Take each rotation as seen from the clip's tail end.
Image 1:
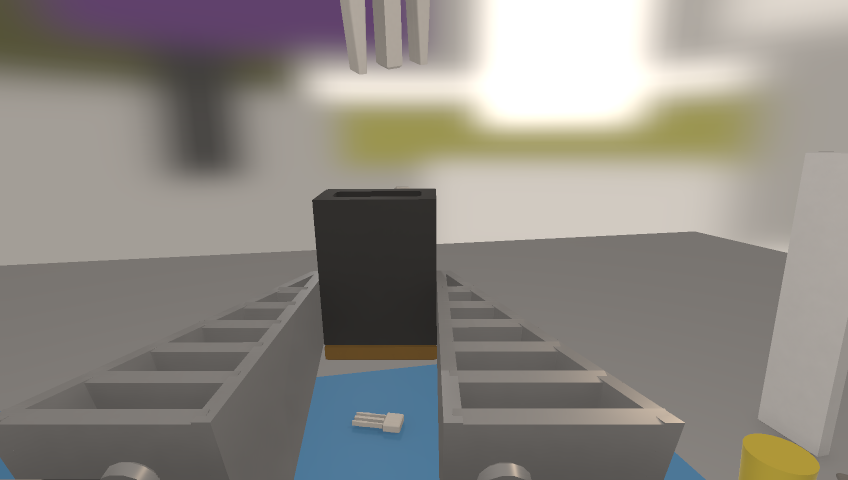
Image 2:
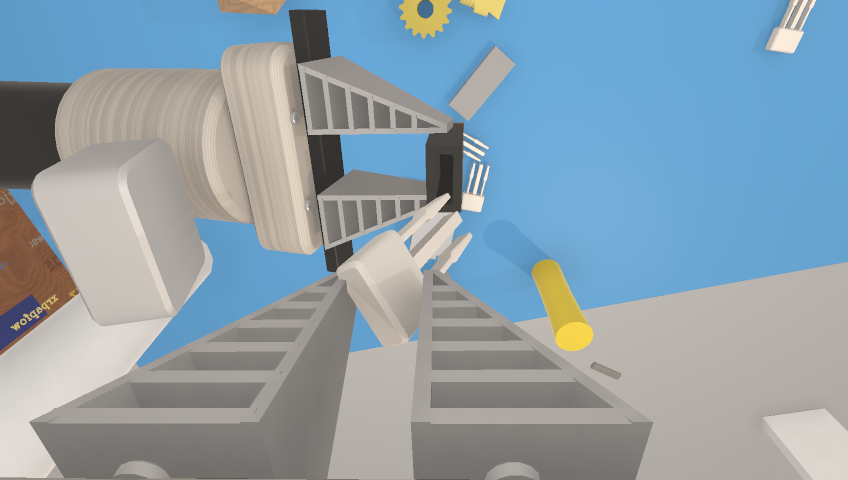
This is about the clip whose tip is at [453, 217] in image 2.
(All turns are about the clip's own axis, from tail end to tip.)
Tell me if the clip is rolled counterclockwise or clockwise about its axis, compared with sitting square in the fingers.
counterclockwise
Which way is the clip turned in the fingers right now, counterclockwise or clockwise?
counterclockwise
